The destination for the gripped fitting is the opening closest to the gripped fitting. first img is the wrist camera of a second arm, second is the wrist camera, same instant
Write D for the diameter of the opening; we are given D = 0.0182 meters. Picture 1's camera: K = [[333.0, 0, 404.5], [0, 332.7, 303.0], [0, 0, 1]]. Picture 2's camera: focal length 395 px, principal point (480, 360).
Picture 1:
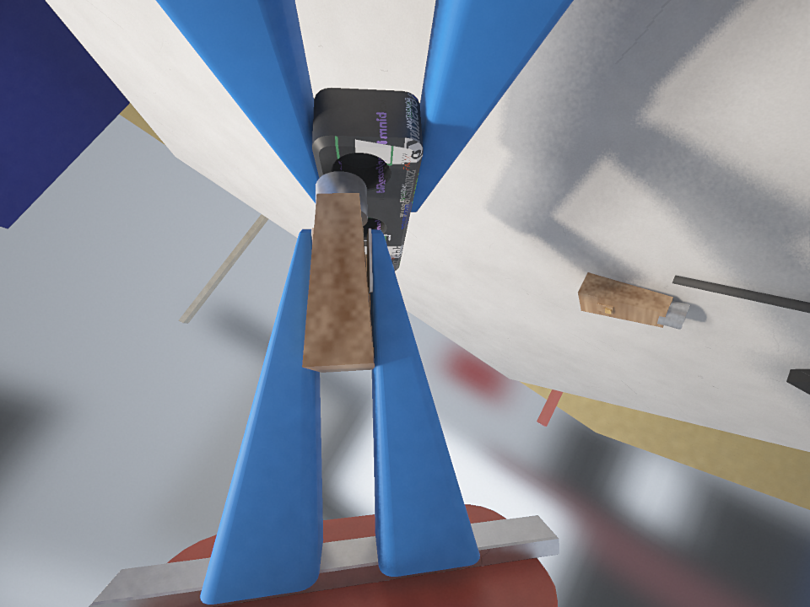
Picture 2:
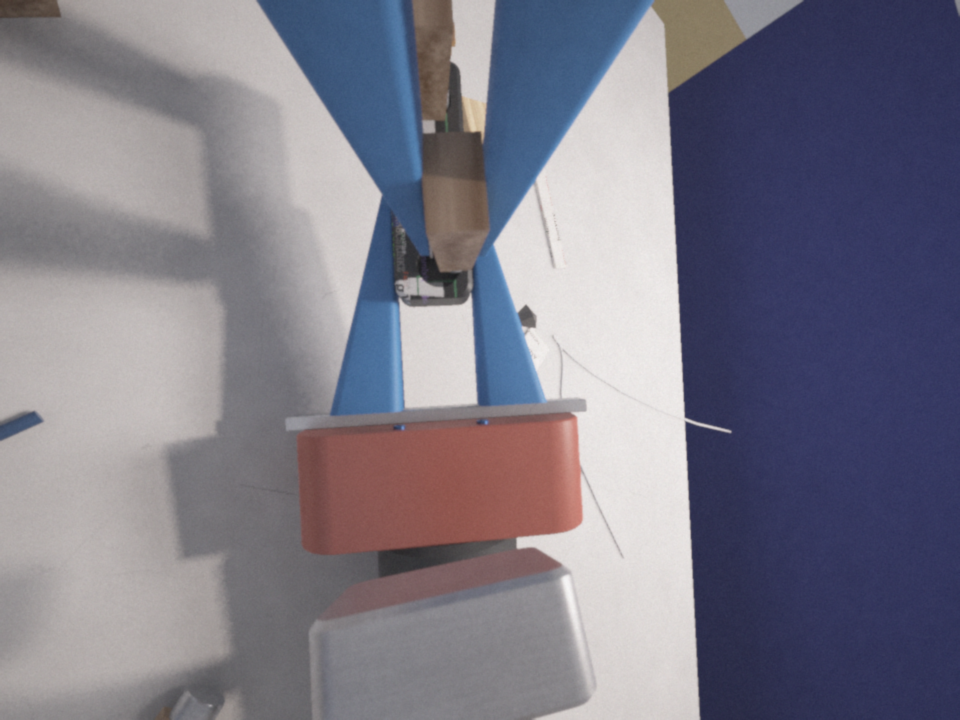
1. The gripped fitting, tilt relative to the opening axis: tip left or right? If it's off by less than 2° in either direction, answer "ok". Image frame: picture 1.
ok

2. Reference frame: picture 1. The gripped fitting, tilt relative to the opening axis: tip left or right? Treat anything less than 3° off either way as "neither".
neither

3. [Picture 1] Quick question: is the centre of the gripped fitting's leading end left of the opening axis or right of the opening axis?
left

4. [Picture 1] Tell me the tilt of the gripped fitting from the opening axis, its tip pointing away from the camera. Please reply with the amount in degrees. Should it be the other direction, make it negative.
-1

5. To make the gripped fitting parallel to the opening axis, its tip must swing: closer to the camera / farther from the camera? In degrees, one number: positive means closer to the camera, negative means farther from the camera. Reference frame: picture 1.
-1

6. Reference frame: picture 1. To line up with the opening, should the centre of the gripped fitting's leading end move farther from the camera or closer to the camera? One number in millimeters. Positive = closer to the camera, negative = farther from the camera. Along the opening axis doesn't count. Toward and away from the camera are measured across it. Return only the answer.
4.6
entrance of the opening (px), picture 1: (361, 173)
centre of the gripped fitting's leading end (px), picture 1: (341, 186)
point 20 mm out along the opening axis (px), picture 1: (362, 230)
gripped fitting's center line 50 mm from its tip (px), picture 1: (343, 338)
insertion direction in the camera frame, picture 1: [-0.04, -0.96, 0.26]
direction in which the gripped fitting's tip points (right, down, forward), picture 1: [-0.06, -0.97, 0.24]
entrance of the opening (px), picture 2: (438, 265)
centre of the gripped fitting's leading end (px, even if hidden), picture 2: (453, 253)
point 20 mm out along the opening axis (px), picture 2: (437, 249)
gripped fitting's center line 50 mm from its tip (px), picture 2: (454, 196)
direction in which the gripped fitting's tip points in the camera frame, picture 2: [-0.07, 0.07, 1.00]
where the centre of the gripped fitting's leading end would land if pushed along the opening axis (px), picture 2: (453, 255)
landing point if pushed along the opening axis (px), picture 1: (341, 181)
